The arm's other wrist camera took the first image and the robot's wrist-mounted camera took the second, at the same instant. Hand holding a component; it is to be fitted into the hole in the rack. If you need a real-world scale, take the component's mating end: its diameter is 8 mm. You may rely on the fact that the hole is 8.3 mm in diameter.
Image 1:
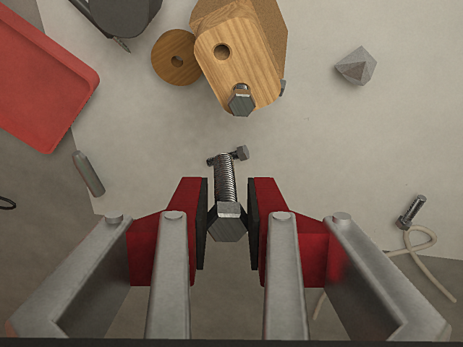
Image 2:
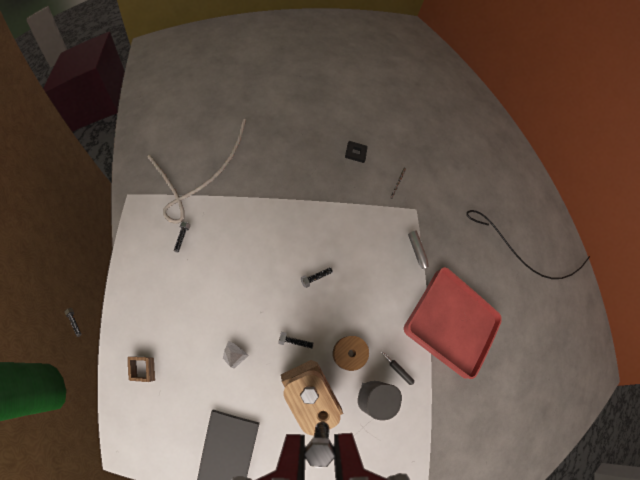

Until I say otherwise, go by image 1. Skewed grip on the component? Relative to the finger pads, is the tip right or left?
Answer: left

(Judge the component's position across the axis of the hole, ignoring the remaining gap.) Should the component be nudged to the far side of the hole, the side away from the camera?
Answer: No

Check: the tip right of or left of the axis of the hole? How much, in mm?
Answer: right, 2 mm
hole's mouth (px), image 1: (221, 53)
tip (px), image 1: (223, 160)
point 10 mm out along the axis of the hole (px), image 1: (221, 61)
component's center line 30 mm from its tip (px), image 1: (226, 212)
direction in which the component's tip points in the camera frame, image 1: [-0.03, -0.61, 0.79]
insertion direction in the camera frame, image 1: [0.01, -0.60, 0.80]
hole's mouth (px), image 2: (323, 415)
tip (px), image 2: (322, 427)
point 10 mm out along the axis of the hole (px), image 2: (323, 419)
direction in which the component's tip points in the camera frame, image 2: [0.05, 0.29, 0.95]
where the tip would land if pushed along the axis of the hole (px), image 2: (320, 397)
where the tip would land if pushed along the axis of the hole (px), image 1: (225, 82)
